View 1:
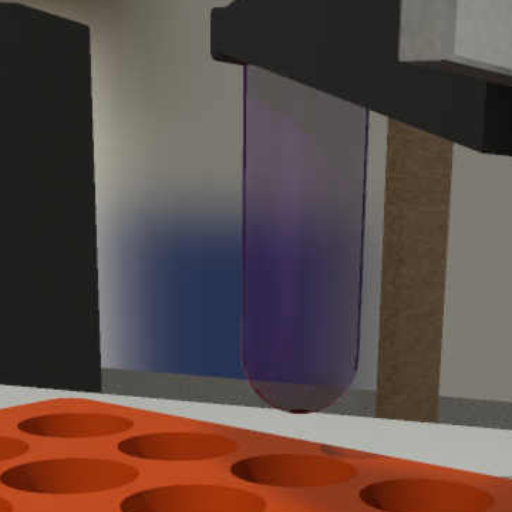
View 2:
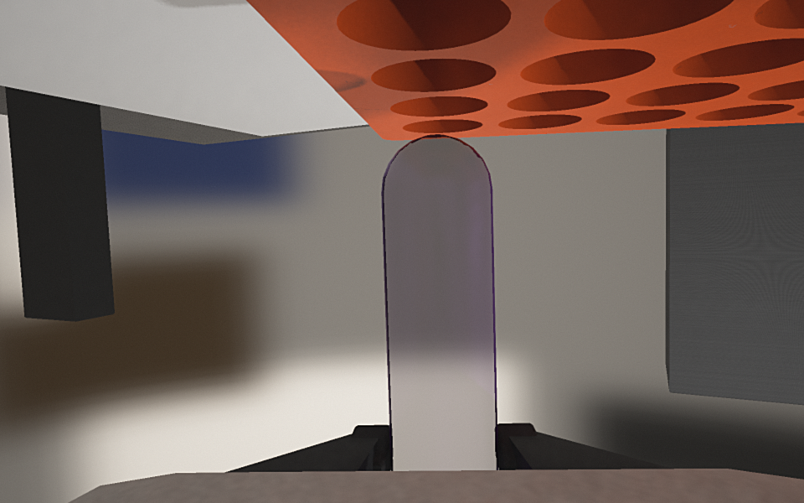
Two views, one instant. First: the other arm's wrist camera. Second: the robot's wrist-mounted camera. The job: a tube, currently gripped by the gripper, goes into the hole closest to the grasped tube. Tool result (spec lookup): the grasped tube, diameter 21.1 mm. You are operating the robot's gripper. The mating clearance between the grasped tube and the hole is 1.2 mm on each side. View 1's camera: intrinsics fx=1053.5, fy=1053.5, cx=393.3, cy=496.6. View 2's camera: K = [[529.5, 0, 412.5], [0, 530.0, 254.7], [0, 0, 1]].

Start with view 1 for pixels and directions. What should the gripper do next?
It's lined up and straight, so guide it straight in.
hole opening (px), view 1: (294, 469)
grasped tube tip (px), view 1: (299, 411)
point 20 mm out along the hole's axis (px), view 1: (296, 362)
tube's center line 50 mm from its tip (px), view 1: (306, 120)
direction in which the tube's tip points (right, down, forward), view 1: [-0.05, 0.96, 0.29]
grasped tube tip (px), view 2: (435, 136)
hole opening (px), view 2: (433, 77)
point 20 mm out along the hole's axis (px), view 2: (436, 183)
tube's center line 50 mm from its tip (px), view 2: (442, 395)
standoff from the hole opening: 11 mm
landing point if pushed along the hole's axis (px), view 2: (433, 75)
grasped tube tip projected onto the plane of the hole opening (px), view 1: (297, 470)
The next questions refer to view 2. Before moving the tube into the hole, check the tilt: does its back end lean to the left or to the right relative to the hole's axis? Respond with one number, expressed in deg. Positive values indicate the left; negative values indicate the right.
0
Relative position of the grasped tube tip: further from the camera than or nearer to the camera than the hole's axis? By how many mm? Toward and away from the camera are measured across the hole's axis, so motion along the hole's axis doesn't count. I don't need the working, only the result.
nearer, 1 mm
